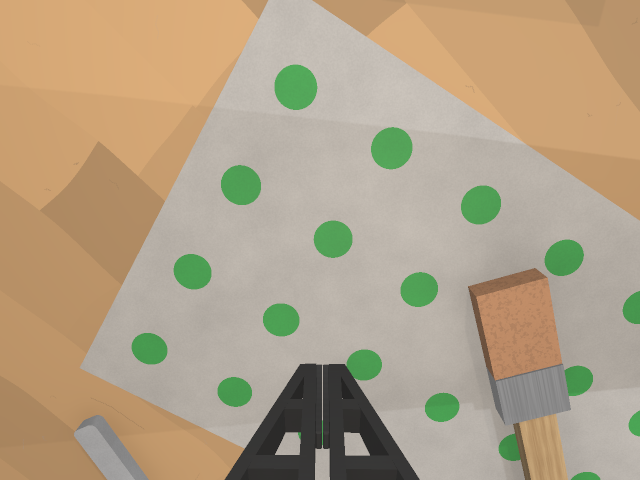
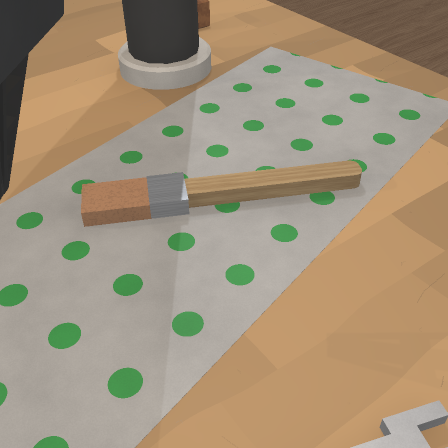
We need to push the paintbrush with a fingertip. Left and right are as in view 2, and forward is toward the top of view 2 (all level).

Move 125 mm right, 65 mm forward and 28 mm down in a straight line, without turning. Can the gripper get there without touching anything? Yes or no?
Yes
